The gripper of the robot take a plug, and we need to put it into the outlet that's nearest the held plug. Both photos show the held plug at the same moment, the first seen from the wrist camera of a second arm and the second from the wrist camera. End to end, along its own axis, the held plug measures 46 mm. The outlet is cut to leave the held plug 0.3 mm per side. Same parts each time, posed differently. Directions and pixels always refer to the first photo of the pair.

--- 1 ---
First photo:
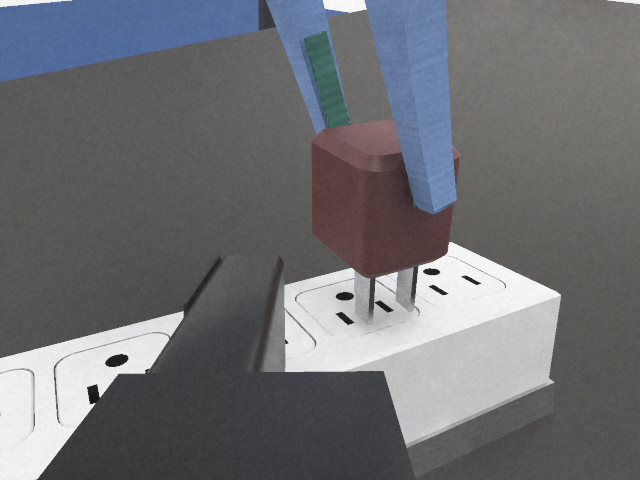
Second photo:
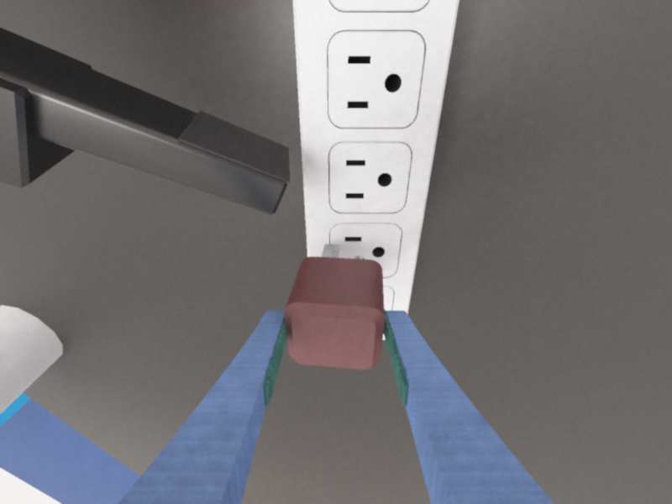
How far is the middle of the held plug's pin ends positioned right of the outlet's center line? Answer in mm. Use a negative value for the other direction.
5.1
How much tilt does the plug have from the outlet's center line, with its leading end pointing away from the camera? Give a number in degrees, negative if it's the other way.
5
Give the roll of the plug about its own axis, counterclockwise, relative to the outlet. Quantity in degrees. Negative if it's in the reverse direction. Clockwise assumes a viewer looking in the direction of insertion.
0
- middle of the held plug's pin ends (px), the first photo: (373, 303)

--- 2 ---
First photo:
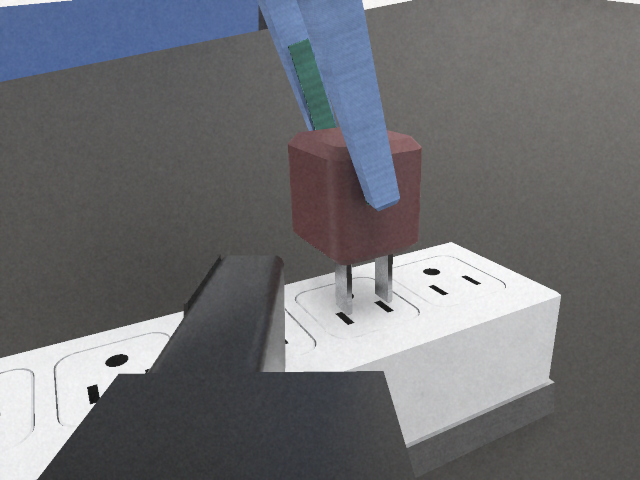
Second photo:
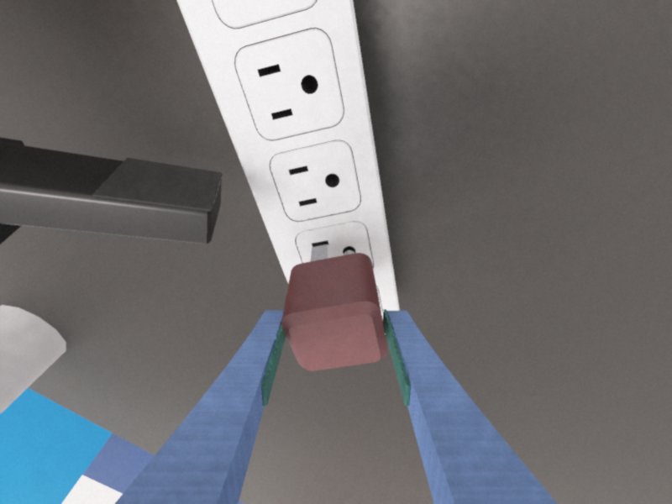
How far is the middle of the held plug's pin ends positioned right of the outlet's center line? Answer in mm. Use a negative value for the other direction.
-0.1
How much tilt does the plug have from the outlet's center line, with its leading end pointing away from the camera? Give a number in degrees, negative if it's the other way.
0
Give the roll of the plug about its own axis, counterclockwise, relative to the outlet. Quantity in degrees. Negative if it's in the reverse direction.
0
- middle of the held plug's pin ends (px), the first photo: (354, 296)

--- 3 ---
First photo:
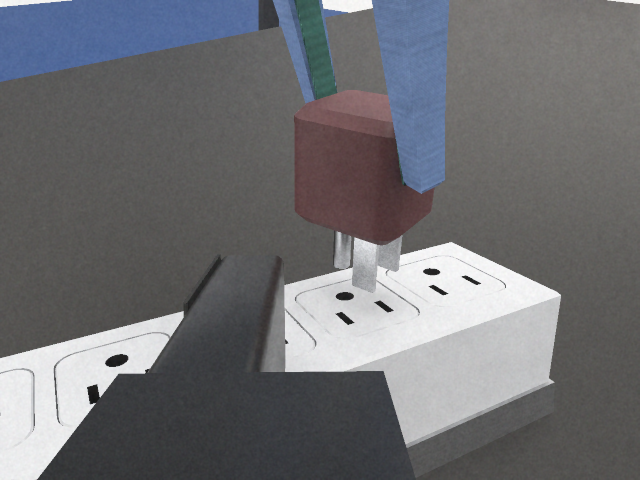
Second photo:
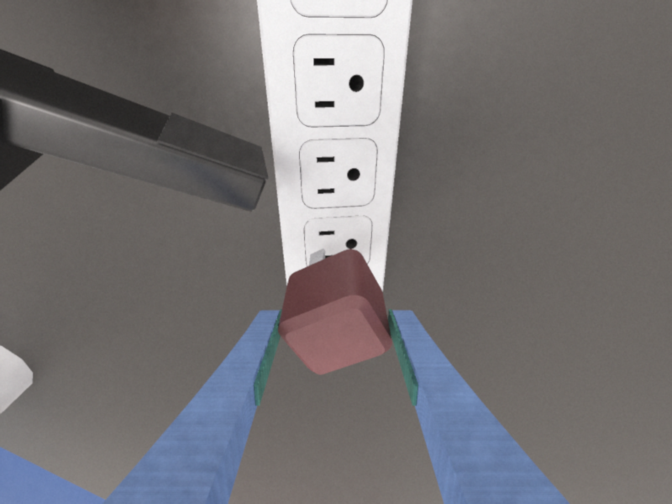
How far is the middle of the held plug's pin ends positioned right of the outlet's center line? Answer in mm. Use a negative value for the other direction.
1.3
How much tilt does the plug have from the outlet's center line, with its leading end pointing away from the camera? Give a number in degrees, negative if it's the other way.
7
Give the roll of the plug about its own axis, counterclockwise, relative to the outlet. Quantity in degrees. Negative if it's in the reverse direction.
27
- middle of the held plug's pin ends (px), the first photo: (359, 272)

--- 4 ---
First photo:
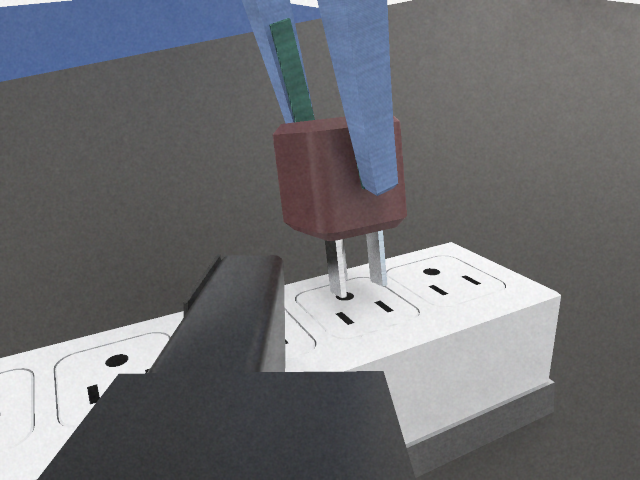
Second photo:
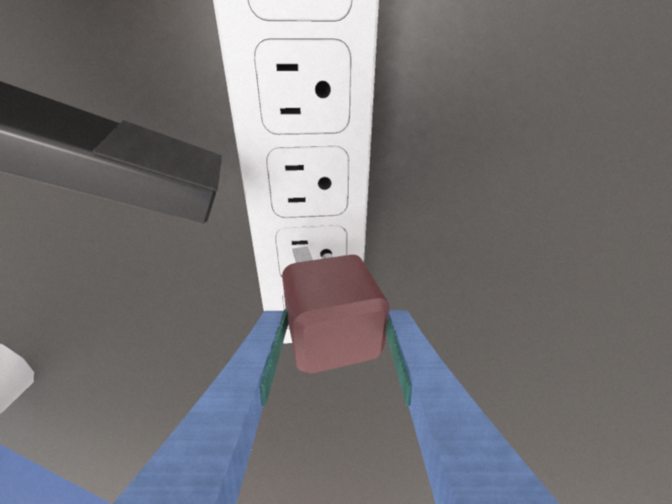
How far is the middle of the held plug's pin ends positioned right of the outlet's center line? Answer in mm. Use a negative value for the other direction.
-1.4
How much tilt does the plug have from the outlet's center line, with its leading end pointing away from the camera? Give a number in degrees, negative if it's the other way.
-9
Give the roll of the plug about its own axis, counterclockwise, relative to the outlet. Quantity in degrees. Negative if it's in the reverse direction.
0
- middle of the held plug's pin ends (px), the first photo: (349, 285)

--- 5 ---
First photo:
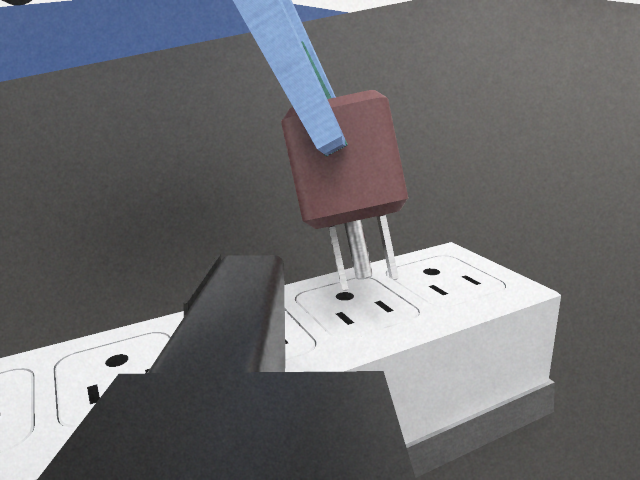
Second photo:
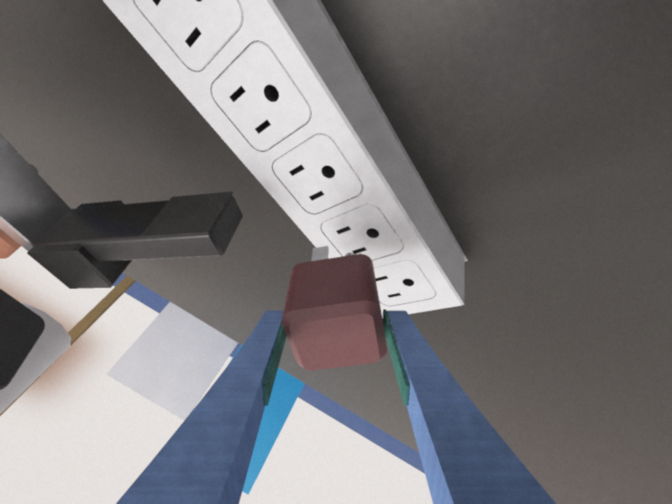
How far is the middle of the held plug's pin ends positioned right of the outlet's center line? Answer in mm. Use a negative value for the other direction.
3.3
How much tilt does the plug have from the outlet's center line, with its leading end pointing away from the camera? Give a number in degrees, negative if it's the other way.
-17
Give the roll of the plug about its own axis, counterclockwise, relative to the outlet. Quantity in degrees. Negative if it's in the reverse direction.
-24
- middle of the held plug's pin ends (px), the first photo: (367, 280)

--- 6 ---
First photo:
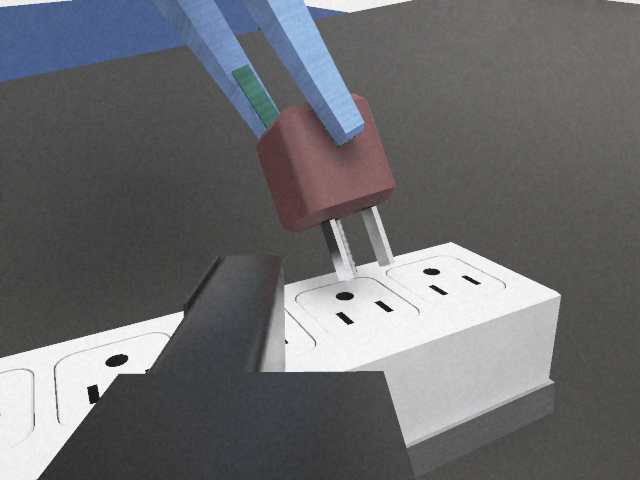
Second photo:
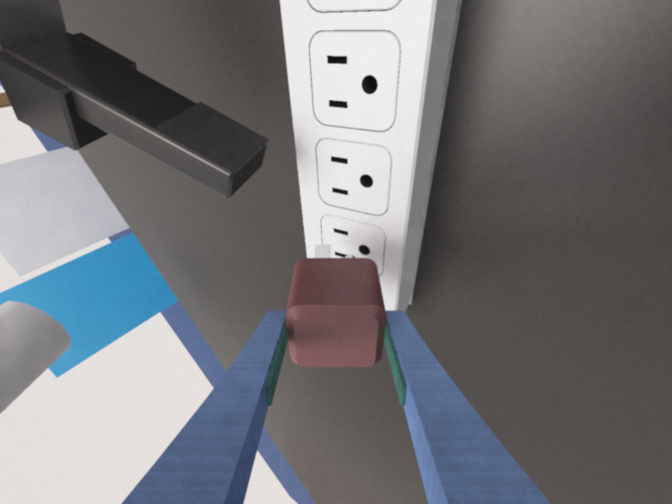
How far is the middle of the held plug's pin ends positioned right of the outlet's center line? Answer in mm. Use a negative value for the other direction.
1.2
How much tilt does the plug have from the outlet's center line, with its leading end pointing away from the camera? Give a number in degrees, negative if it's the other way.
-21
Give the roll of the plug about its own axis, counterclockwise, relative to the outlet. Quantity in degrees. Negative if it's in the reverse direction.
0
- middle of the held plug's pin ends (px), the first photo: (359, 274)
